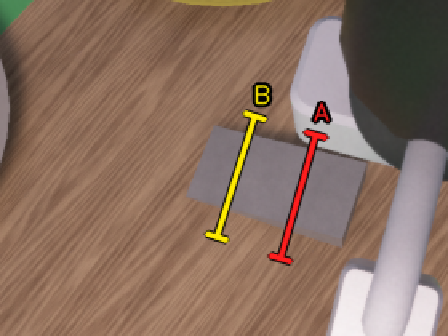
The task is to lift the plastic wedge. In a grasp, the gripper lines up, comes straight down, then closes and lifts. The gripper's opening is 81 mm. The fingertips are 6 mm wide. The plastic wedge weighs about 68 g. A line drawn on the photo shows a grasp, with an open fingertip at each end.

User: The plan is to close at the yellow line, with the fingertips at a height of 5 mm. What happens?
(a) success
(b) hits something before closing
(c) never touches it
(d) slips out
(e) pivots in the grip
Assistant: a
